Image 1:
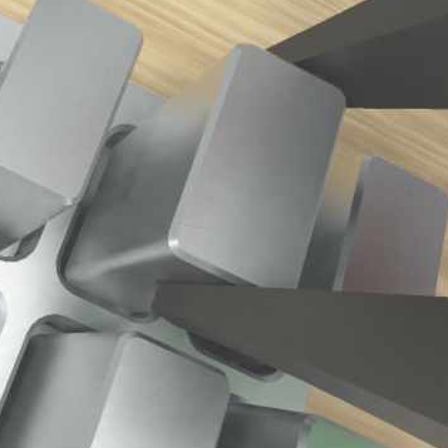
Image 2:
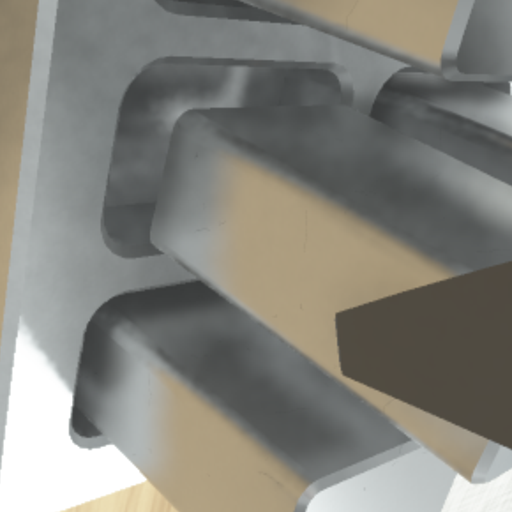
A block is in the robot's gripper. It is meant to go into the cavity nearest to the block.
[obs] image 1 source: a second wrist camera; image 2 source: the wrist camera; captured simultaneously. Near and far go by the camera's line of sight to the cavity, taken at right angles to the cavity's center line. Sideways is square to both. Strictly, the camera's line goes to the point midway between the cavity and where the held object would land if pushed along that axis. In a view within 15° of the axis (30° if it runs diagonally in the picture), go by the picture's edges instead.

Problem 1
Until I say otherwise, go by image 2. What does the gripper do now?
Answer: Swing the block's tail end 3° toward the viewer, pivoting on its tip. Move the block 2.9 mm toward the viewer. Then slide it straight in.
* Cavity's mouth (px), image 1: (135, 220)
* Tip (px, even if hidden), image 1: (127, 225)
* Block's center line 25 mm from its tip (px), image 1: (173, 205)
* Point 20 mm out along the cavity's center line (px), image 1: (175, 202)
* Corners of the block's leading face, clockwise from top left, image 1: (117, 144), (185, 177), (138, 311), (65, 277)
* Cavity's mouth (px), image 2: (237, 157)
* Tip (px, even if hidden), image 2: (252, 170)
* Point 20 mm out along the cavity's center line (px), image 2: (333, 211)
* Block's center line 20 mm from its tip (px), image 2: (350, 229)
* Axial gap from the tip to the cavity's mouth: 1.2 mm
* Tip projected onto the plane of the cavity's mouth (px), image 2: (247, 167)
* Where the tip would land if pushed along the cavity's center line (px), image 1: (125, 226)
